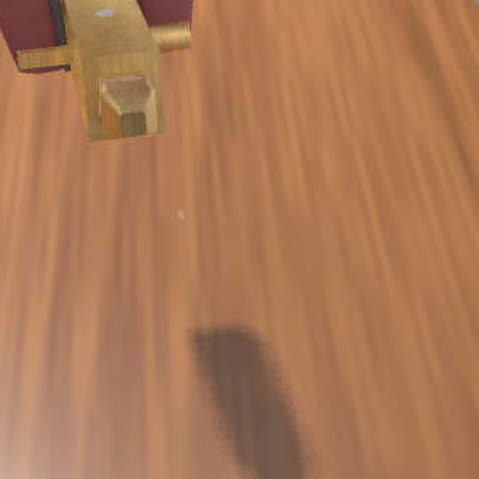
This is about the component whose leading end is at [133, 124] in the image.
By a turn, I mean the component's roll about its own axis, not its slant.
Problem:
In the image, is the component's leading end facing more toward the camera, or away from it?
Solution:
toward
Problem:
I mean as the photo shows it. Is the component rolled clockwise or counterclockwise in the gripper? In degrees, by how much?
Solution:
5° clockwise
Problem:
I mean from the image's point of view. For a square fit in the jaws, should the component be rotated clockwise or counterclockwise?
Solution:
counterclockwise
